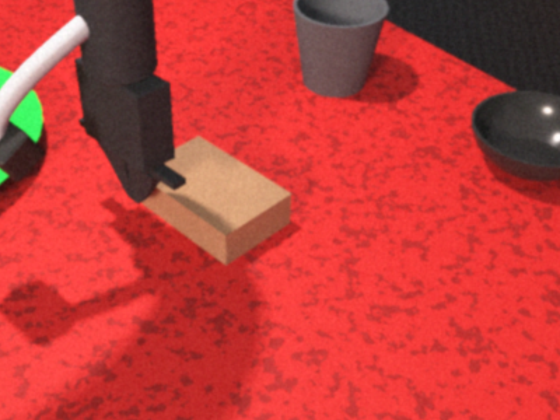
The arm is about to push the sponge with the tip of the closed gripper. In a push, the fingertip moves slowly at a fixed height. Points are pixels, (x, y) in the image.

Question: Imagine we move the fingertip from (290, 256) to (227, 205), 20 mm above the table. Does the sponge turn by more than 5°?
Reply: No
